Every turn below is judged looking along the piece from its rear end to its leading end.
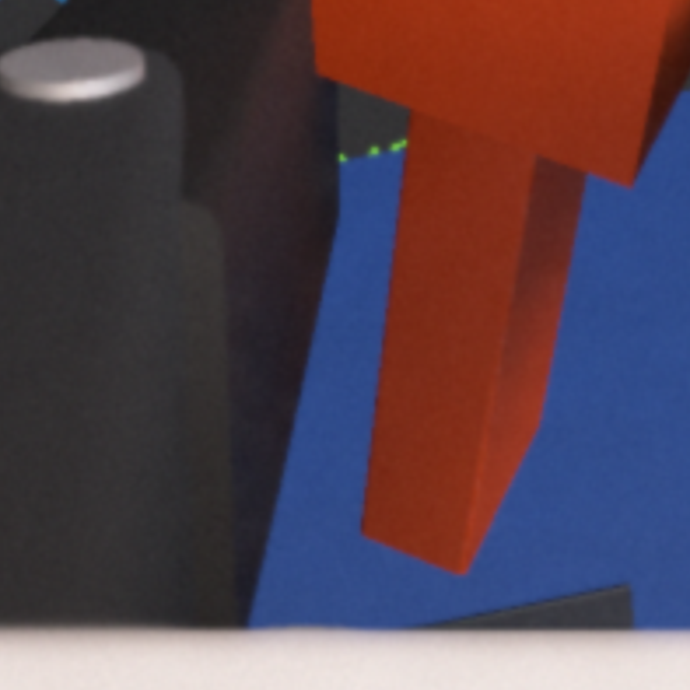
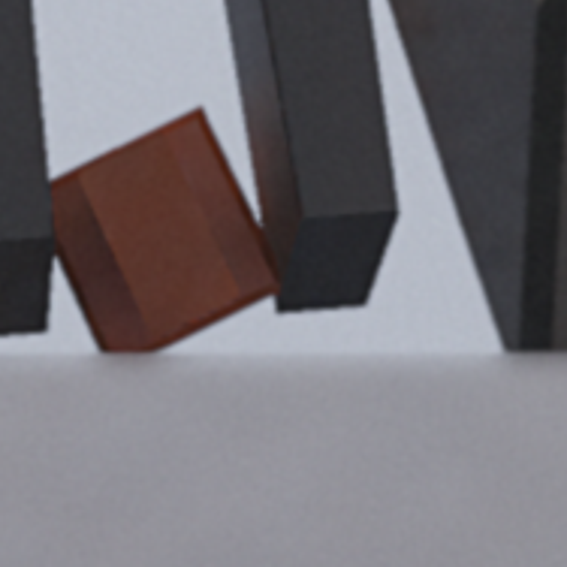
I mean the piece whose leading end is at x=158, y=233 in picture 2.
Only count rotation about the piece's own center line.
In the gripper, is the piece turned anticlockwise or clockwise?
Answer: clockwise
